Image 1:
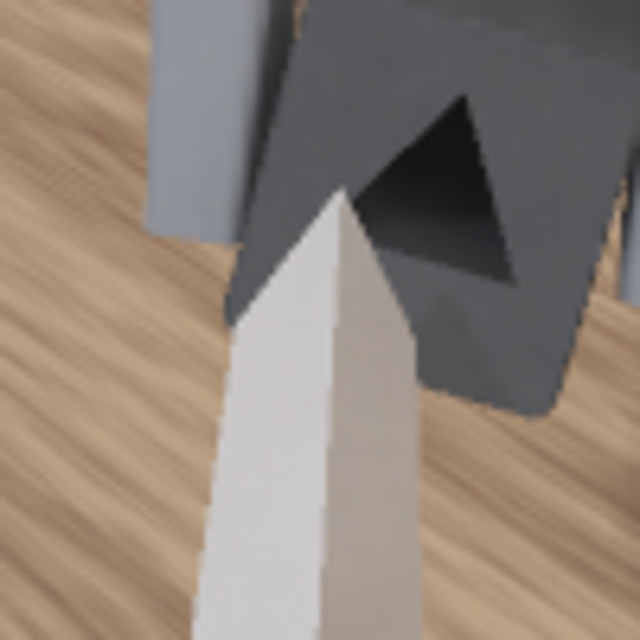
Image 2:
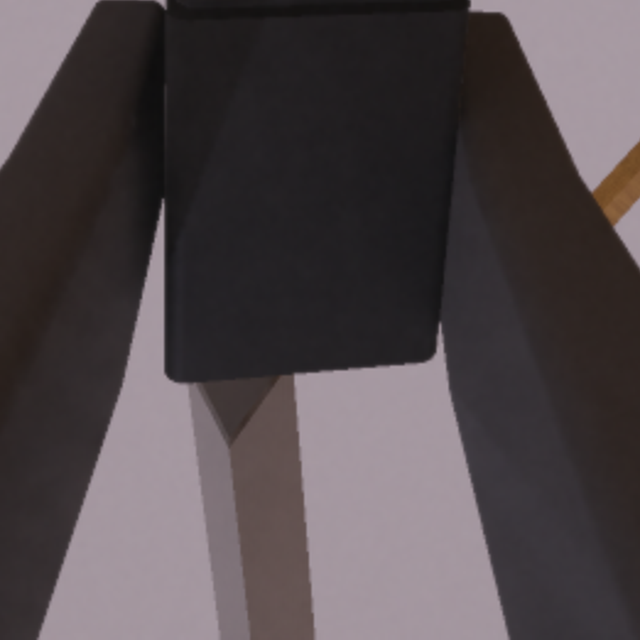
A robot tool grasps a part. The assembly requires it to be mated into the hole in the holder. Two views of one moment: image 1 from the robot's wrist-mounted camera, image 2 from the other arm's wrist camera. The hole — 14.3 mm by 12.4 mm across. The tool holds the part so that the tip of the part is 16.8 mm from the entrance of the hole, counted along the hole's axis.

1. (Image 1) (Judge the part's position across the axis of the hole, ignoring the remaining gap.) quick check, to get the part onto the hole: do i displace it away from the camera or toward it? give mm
toward the camera, 2.1 mm
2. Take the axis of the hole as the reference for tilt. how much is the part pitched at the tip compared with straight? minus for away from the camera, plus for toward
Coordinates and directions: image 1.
+2°
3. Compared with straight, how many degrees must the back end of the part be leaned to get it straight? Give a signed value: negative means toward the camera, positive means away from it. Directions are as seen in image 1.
-2°
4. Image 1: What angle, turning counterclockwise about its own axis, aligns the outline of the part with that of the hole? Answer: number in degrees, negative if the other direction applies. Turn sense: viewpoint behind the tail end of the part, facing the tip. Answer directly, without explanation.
-9
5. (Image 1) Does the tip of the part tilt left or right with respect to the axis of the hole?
Left
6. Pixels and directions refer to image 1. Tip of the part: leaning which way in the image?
Left
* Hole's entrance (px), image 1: [433, 203]
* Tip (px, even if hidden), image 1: [331, 283]
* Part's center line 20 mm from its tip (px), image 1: [323, 410]
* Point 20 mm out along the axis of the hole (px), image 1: [408, 292]
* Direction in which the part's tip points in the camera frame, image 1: [-0.02, -0.29, 0.96]
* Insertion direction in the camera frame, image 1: [0.07, -0.23, 0.97]
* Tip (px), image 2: [235, 385]
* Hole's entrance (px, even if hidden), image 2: [289, 264]
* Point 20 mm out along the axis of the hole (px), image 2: [282, 421]
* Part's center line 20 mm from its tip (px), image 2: [249, 519]
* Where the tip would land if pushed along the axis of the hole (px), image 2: [239, 254]
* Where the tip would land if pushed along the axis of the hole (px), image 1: [358, 209]
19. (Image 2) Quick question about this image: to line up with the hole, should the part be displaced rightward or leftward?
It should be displaced rightward.
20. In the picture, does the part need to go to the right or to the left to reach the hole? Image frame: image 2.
It needs to go to the right.
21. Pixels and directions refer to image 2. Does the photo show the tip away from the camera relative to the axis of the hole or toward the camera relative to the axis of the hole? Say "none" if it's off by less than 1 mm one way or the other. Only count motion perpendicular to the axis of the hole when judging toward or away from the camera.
Away
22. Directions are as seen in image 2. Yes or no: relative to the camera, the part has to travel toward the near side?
Yes
